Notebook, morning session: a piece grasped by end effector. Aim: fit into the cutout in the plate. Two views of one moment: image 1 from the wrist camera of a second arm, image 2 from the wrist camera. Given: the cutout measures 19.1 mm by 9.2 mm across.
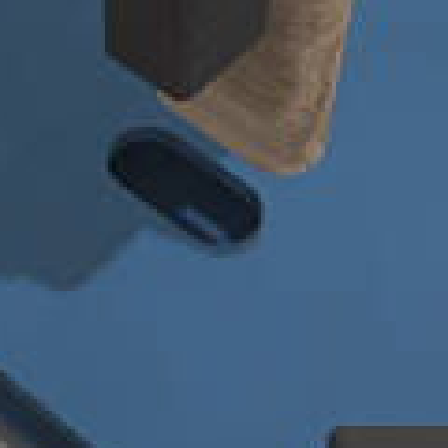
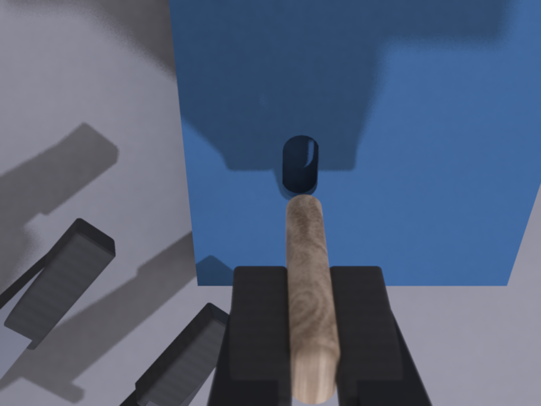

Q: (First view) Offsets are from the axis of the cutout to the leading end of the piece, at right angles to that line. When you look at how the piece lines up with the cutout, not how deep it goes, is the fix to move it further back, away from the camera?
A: Yes
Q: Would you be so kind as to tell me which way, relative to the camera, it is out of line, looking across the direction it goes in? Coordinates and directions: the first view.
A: Toward the camera
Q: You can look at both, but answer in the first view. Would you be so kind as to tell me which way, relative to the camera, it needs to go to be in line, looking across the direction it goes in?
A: Away from the camera
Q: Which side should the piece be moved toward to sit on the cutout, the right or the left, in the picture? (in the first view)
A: left
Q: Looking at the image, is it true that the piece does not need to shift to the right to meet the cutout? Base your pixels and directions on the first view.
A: Yes
